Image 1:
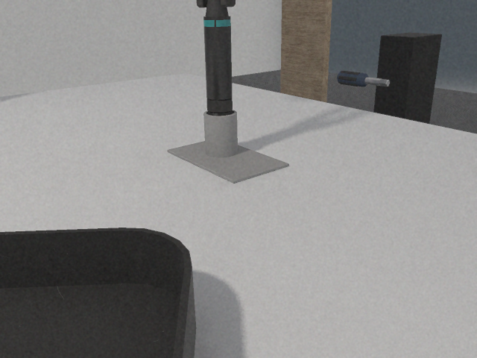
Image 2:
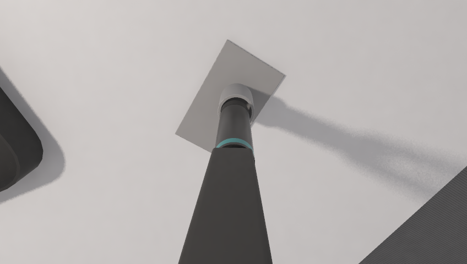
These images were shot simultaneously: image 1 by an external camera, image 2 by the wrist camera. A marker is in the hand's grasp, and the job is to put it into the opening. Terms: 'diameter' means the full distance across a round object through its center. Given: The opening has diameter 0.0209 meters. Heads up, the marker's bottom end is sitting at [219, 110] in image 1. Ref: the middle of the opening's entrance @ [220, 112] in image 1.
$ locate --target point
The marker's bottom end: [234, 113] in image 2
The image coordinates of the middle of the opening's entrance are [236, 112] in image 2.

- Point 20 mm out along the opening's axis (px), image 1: [219, 85]
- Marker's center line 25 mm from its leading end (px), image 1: [218, 76]
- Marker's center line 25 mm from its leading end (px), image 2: [234, 127]
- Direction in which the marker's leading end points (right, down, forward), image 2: [0.01, -0.40, 0.92]
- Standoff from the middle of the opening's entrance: 1.4 mm
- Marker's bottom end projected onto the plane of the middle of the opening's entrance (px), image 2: [234, 112]
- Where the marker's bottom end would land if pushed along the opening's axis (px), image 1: [219, 112]
